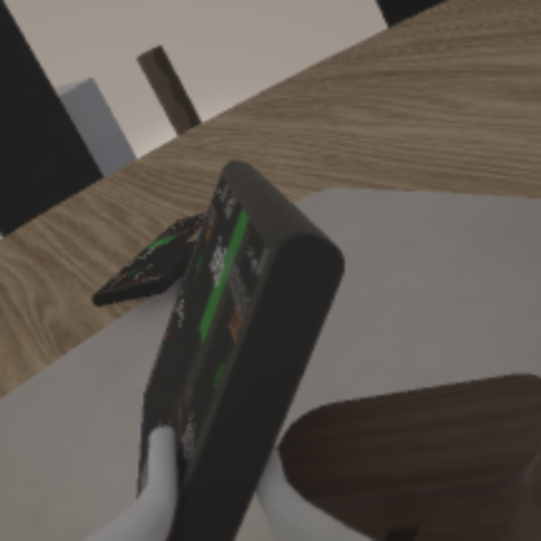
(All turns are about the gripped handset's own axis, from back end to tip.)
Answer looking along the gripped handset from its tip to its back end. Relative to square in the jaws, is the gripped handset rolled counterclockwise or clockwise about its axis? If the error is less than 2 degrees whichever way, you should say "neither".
counterclockwise
